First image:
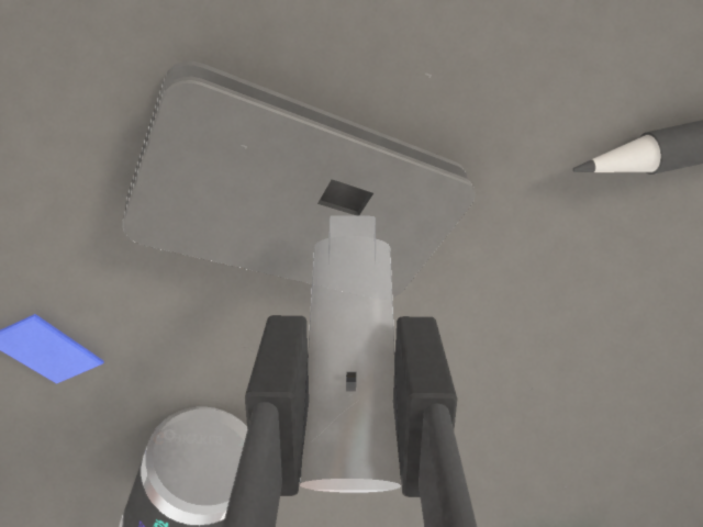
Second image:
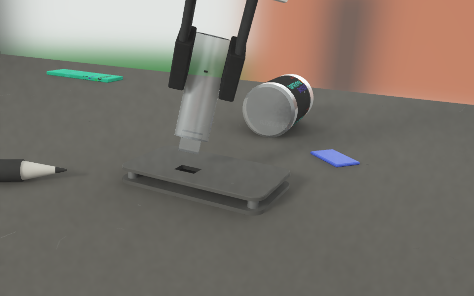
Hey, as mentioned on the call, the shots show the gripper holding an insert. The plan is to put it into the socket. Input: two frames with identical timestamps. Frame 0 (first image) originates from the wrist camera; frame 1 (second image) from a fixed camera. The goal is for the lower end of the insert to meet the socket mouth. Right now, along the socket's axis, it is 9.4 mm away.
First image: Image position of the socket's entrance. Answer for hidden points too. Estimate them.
[345, 198]
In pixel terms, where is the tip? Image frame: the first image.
[352, 224]
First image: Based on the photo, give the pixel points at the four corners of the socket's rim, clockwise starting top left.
[331, 179], [374, 193], [358, 216], [317, 203]
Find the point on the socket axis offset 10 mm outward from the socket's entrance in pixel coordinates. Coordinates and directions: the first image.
[352, 225]
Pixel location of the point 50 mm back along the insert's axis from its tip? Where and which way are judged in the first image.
[350, 439]
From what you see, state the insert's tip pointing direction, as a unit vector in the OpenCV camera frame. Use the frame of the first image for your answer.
[0.01, -0.80, 0.60]
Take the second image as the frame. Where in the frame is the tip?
[188, 151]
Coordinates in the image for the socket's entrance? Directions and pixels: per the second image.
[187, 169]
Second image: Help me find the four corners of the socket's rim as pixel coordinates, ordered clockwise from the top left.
[173, 169], [182, 164], [201, 169], [193, 173]
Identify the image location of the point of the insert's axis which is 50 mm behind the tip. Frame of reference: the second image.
[210, 52]
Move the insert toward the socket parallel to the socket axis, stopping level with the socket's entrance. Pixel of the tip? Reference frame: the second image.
[187, 169]
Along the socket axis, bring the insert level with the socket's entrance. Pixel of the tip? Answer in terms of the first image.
[345, 199]
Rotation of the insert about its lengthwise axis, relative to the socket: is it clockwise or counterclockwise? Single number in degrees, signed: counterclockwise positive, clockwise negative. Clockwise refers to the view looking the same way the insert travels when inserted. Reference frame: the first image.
28
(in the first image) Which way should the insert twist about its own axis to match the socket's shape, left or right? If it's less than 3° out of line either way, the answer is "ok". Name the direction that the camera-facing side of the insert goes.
right
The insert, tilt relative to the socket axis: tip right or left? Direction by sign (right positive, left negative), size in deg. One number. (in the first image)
12
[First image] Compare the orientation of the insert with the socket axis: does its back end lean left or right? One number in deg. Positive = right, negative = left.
-12
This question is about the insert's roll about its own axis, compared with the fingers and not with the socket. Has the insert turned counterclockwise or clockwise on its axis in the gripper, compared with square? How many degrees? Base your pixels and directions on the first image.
0°
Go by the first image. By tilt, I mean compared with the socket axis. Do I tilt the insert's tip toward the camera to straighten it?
No.
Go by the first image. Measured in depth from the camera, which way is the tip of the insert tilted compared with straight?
Toward the camera
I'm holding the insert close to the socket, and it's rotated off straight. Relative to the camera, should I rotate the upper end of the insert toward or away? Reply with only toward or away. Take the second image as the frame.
toward
